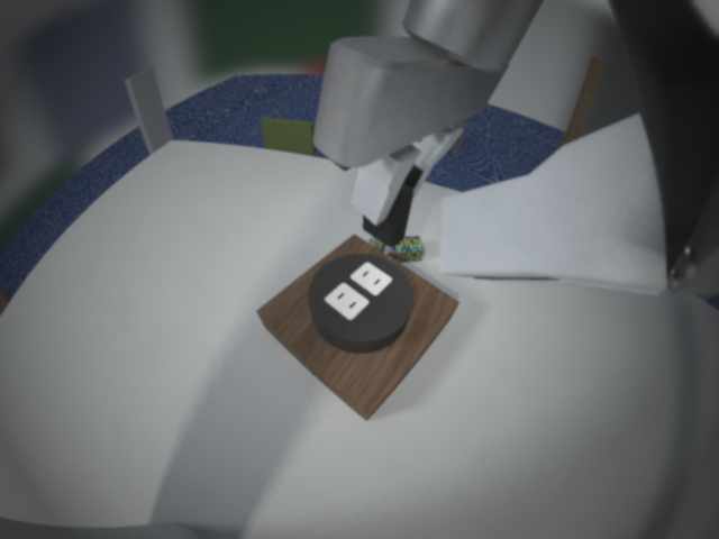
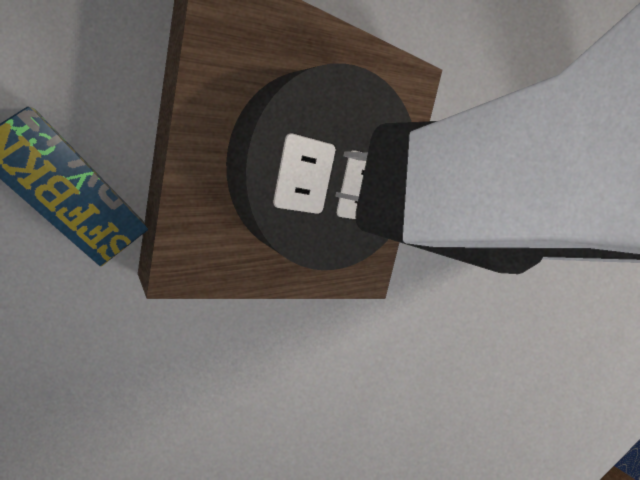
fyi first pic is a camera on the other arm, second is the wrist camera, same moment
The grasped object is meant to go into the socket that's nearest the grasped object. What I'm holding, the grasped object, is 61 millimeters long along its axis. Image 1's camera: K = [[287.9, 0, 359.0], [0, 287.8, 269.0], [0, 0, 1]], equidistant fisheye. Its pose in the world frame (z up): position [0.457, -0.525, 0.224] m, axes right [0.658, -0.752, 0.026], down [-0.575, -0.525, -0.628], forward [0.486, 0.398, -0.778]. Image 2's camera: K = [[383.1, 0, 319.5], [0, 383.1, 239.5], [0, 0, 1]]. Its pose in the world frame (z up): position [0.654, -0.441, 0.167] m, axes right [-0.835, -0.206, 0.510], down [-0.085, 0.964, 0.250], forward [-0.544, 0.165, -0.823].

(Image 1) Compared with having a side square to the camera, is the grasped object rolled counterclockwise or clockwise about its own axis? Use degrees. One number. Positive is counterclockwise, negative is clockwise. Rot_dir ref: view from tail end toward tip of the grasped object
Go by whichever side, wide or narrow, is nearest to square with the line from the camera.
-33.1
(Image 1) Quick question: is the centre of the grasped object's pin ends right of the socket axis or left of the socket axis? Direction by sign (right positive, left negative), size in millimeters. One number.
5
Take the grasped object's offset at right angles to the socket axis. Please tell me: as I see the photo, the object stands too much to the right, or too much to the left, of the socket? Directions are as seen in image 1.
Too much to the right
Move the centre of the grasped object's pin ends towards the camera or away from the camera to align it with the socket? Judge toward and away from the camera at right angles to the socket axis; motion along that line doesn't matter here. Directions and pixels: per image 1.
towards
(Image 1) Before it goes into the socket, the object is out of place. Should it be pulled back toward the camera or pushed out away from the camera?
Pulled back
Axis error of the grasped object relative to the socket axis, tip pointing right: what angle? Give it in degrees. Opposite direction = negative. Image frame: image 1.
-0.6
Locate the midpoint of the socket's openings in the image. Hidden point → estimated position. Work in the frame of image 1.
(371, 277)
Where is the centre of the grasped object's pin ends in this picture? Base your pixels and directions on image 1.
(381, 248)
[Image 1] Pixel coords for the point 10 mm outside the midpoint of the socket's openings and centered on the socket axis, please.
(372, 270)
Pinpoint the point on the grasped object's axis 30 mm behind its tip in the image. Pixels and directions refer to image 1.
(385, 219)
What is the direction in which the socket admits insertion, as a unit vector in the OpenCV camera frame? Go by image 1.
[-0.03, 0.63, 0.78]
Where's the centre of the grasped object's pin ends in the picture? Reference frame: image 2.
(346, 175)
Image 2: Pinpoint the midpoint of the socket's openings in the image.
(305, 175)
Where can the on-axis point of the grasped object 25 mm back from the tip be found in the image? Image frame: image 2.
(403, 183)
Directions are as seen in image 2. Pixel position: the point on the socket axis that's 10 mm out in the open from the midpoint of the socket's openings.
(318, 178)
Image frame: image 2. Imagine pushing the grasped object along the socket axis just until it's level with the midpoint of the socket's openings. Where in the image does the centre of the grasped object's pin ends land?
(296, 165)
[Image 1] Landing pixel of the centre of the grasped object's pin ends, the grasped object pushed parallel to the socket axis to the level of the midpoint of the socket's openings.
(377, 276)
